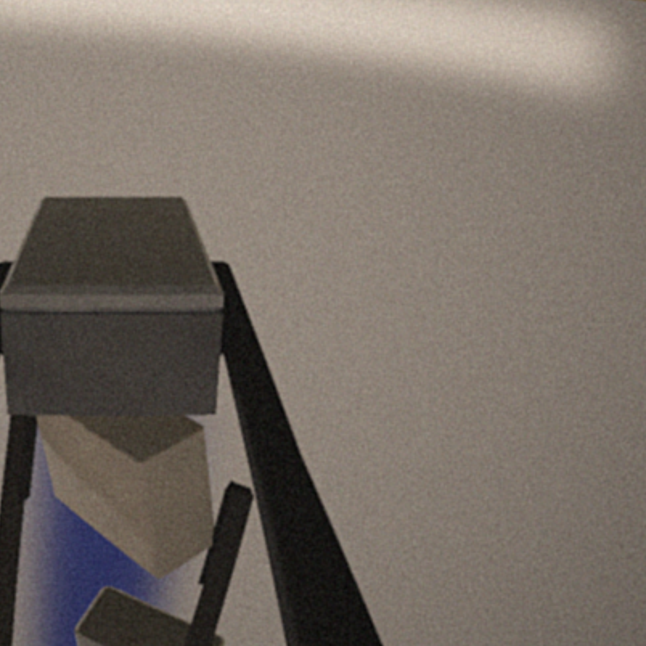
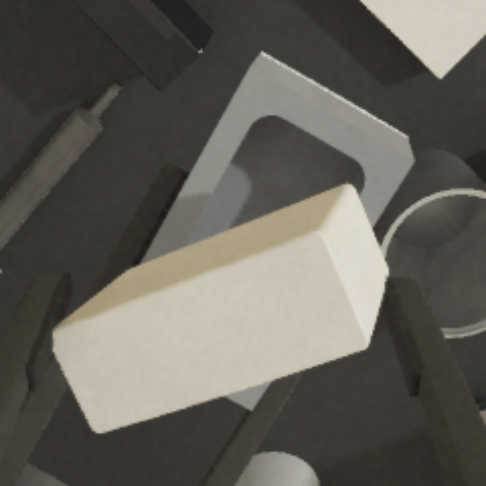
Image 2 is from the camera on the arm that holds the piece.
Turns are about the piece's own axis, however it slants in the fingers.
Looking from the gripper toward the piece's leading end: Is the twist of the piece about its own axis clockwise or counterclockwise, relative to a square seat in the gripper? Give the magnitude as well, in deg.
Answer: 25° counterclockwise
